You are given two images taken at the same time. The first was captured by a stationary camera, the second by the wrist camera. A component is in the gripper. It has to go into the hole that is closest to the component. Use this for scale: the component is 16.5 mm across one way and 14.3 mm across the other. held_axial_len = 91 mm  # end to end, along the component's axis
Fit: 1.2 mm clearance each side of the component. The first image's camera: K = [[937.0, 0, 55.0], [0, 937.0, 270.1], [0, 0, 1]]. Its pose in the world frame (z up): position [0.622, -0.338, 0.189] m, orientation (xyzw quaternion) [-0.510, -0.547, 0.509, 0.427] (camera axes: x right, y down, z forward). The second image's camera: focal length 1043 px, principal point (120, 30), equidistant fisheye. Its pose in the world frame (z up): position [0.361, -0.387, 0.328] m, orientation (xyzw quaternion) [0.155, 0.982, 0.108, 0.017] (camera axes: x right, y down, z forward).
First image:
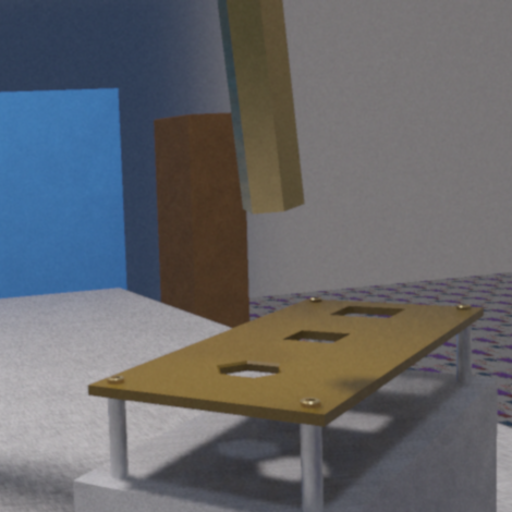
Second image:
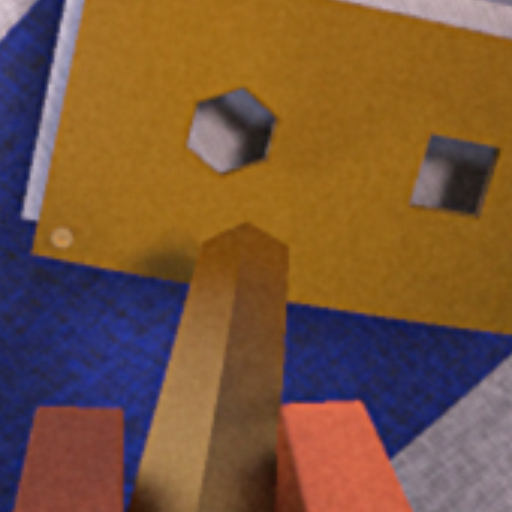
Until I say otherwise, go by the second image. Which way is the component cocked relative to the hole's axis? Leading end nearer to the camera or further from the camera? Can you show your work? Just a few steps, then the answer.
Leading end at (244, 267)
50 mm back along its center line: (220, 422)
If it were straight, that would be at (288, 442)
The difference has a component of 33.3 px nearer to the camera
At about 6.59 px/mm, that's 33.3 / 6.59 = 5.1 mm
Its rear end leans asin(5.1 / 50) = 6° that way, so its leading end points further from the camera
Answer: Further
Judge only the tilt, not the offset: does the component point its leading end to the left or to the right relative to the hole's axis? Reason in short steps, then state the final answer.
Leading end at (244, 267)
50 mm back along its center line: (220, 422)
If it were straight, that would be at (288, 442)
The difference has a component of 60.2 px to the left
At about 8.3 px/mm, that's 60.2 / 8.3 = 7.3 mm
Its rear end leans asin(7.3 / 50) = 8° that way, so its leading end points to the right
Answer: Right
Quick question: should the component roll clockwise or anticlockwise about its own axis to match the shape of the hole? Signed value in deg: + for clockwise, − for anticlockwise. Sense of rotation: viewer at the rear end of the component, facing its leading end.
12
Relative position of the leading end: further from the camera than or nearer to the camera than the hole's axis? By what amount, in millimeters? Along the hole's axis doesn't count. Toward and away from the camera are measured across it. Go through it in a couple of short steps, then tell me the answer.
The second image: leading end at (244, 267), hole at (232, 134)
The first image: leading end at (273, 206), hole at (250, 368)
Let g be the gap along the axis, d the offset away from the second image's camera, and s the offset to the right in the second image
s ≈ -4.6 mm
In the second image it looks 21.5 mm out along the axis: 0.33 g + 0.94 d + 0.03 s = 21.5
In the first image it looks 43.3 mm out along the axis: 0.97 g + 0.01 d + 0.23 s = 43.3
Solving: g = 45.7 mm, d = 7.0 mm
Answer: 7.0 mm further
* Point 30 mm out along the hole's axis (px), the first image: (247, 262)
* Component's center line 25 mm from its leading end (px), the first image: (262, 113)
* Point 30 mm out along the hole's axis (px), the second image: (249, 187)
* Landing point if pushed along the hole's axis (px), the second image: (219, 171)
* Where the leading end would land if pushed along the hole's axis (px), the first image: (277, 371)
